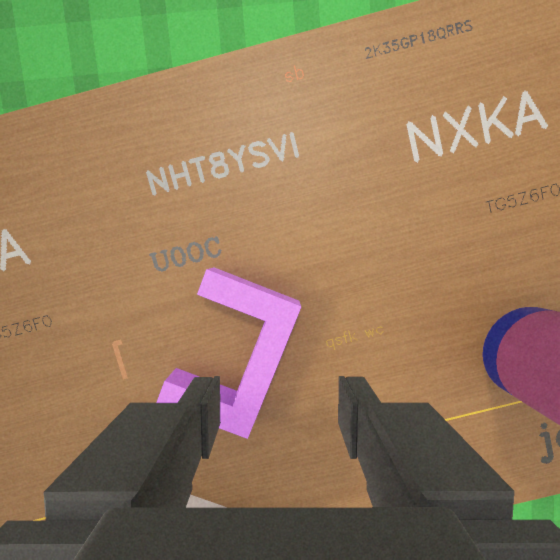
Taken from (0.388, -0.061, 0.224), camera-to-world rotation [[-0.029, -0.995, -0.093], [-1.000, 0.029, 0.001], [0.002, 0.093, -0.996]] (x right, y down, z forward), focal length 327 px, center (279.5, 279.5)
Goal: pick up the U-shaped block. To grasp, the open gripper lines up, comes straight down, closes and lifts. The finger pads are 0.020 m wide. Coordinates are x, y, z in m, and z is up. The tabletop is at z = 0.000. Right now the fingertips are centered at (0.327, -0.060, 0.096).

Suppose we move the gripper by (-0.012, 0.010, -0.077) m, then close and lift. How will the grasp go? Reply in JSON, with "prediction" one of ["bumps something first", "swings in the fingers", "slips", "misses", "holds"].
{"prediction": "holds"}

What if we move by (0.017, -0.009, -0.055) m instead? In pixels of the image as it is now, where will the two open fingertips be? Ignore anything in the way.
(251, 326) and (335, 326)

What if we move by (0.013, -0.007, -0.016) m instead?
(241, 356) and (347, 356)

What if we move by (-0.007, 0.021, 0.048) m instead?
(107, 509) and (290, 509)
